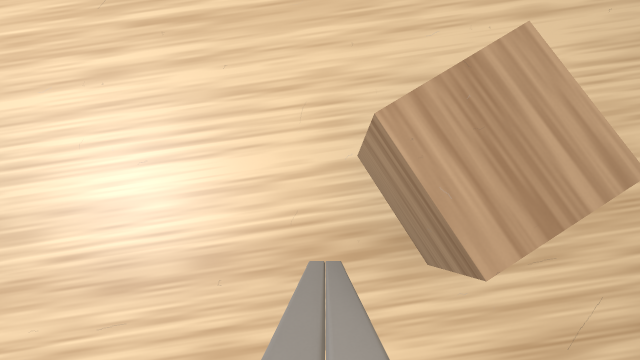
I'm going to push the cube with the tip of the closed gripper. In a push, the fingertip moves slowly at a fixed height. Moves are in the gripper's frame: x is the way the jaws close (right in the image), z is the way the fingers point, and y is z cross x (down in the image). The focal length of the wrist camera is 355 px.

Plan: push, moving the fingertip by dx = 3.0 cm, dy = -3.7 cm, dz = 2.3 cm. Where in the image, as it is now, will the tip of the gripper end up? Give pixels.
(401, 160)

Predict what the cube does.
It slides, and turns clockwise by about 10° (seen from above).
